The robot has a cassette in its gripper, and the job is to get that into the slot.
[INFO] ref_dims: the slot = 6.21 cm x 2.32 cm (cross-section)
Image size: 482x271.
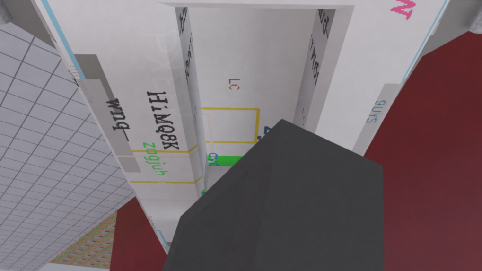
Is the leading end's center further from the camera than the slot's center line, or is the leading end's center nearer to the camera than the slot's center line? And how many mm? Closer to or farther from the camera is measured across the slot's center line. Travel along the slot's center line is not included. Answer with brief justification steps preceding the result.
Leading end at (252, 197), slot at (248, 142)
Gap along the axis ≈ 9.2 mm
Pushed straight in, it lands at (252, 160)
Its miss has a component of 17.6 px further from the camera
Scale that way ≈ 2.48 px/mm
Offset = 17.6 / 2.48 = 7.1 mm
Answer: further, 7.1 mm

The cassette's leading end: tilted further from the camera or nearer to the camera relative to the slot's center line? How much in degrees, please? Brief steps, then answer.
If it were straight, the cassette would be seen about 64° from end-on
It's seen about 67° from end-on
Its back end leans 67 - 64 = 3° further from the camera, so its leading end points nearer to the camera
Answer: nearer, 3°

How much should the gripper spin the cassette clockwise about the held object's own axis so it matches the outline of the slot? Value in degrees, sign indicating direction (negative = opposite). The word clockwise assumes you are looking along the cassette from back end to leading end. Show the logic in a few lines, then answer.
Across its leading end, its midline runs from (214, 182) to (288, 211)
Matched to the slot, that would run from (212, 188) to (293, 205)
So it's rolled about 24° clockwise
Answer: -24

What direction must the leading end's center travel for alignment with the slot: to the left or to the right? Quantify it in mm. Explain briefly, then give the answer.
Leading end at (252, 197), slot at (248, 142)
Gap along the axis ≈ 9.2 mm
Pushed straight in, it lands at (252, 160)
Its miss has a component of 3.0 px to the right
Scale that way ≈ 4.48 px/mm
Offset = 3.0 / 4.48 = 0.7 mm
Answer: left, 0.7 mm

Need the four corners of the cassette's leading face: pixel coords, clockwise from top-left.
(180, 215), (281, 116), (382, 163), (238, 236)

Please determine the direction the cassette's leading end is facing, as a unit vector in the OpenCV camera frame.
[0.22, -0.81, 0.55]

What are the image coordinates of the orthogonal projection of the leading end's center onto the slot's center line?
(249, 180)
